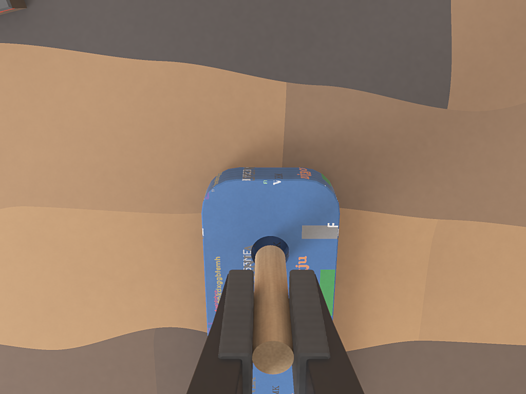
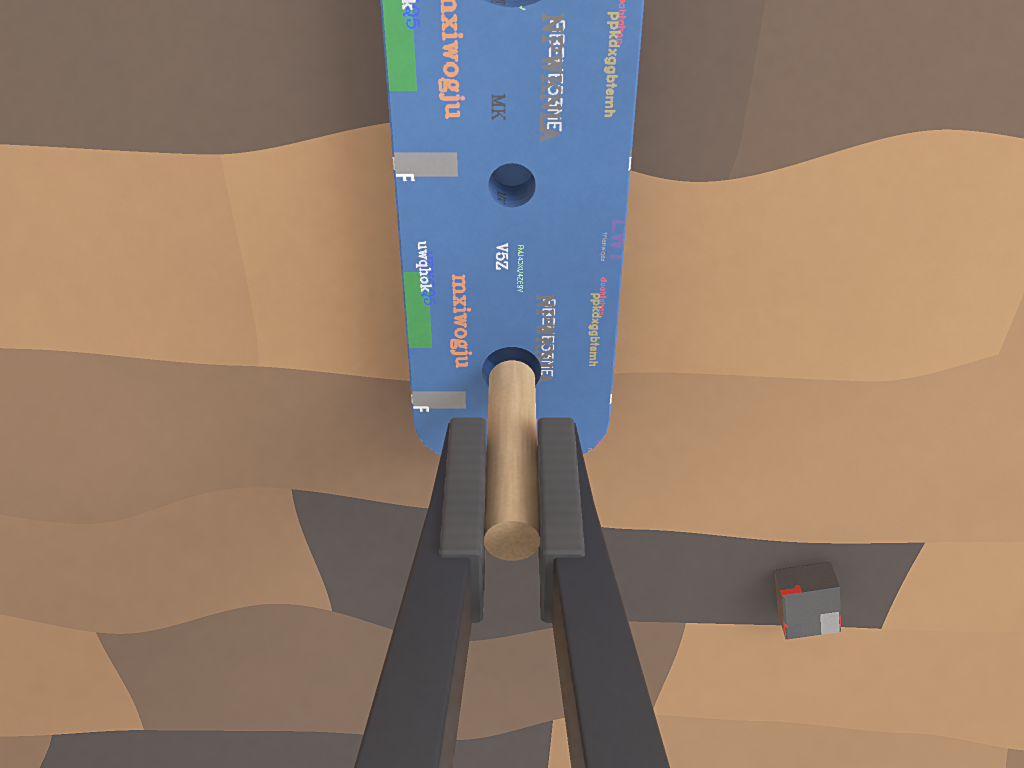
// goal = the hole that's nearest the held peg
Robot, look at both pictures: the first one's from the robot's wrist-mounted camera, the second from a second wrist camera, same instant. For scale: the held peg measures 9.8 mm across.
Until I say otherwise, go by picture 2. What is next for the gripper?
It's lined up and straight, so guide it straight in.

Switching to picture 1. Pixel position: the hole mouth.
(270, 253)

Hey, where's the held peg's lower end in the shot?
(270, 258)

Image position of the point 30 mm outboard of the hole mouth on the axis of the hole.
(271, 306)

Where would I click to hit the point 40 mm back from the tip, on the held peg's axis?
(272, 338)

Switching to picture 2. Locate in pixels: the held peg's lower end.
(512, 379)

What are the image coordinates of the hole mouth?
(511, 371)

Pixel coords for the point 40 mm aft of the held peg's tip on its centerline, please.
(512, 511)

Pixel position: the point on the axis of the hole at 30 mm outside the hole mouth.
(512, 463)

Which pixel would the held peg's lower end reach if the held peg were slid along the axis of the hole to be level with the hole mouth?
(511, 370)

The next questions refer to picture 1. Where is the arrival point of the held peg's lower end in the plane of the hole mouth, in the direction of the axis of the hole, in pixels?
(270, 253)
